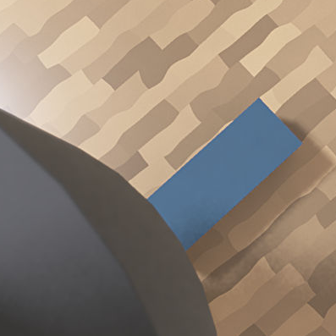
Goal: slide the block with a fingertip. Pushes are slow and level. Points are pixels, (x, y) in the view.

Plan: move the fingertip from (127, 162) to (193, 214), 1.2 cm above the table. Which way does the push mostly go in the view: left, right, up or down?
right

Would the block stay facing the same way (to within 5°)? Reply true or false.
false
